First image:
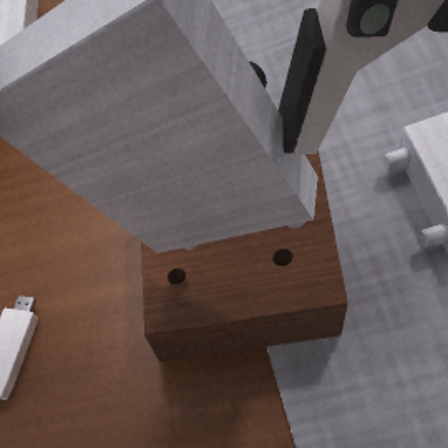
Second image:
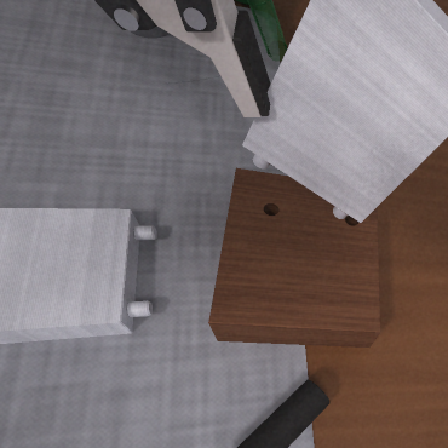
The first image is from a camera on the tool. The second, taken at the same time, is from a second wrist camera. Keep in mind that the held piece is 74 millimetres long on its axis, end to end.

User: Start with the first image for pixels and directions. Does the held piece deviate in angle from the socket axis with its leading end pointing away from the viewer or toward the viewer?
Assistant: Away

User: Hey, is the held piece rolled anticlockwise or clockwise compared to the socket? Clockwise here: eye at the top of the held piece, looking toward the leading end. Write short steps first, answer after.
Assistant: Across its leading end, its midline runs from (184, 244) to (308, 216)
Matched to the socket, that would run from (184, 258) to (308, 200)
So it's rolled about 14° clockwise
Final answer: Clockwise

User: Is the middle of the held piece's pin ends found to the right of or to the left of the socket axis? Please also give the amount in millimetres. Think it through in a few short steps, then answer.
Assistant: Leading end at (241, 231), socket at (228, 267)
Gap along the axis ≈ 15.3 mm
Pushed straight in, it lands at (245, 262)
Its miss has a component of 17.6 px to the right
Scale that way ≈ 3.19 px/mm
Offset = 17.6 / 3.19 = 5.5 mm
Final answer: 5.5 mm right

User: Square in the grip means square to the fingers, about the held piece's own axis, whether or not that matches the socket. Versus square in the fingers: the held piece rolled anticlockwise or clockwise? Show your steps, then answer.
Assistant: Across its leading end, its midline runs from (184, 244) to (308, 216)
Square in the fingers, that would run from (184, 255) to (308, 203)
So it's rolled about 12° clockwise
Final answer: Clockwise

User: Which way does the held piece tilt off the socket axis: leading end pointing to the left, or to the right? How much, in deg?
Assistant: 23° right

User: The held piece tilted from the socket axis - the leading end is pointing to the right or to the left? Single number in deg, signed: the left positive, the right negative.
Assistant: -23
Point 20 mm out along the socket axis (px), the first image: (221, 226)
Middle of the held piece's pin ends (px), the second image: (301, 190)
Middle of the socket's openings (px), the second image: (312, 214)
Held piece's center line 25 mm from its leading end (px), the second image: (333, 145)
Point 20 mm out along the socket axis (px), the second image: (316, 182)
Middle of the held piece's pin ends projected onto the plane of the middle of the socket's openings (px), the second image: (299, 214)

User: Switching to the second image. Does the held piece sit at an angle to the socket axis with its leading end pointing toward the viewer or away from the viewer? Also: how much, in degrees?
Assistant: 4° toward

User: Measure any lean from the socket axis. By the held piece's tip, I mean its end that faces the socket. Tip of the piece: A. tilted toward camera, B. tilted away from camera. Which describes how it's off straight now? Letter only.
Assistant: A
